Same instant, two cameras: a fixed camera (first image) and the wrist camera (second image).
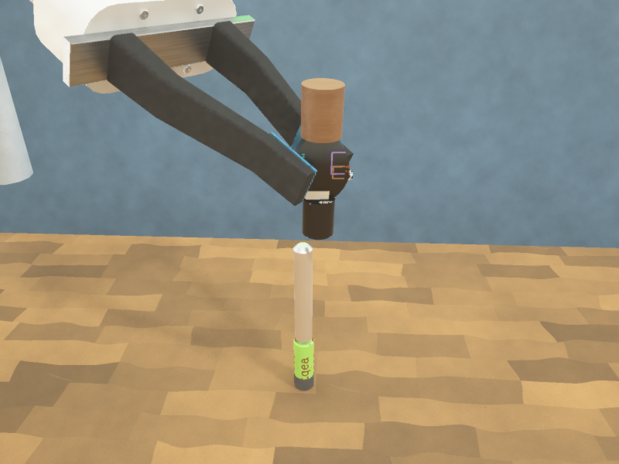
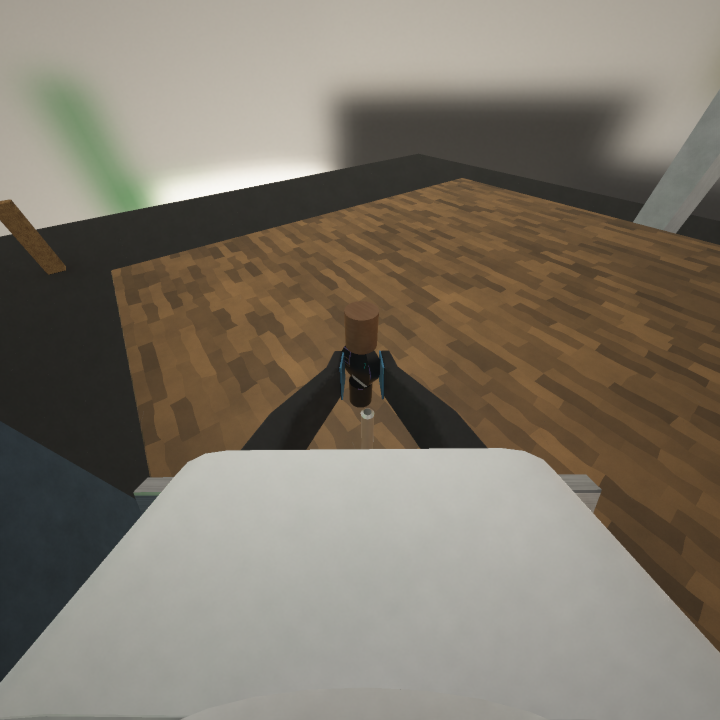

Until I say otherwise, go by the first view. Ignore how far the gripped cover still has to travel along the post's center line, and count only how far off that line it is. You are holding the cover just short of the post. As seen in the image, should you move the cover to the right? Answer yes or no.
No
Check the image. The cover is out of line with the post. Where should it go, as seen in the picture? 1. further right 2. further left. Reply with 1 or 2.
2
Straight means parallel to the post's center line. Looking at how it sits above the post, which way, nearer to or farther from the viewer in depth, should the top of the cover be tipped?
Away from the viewer
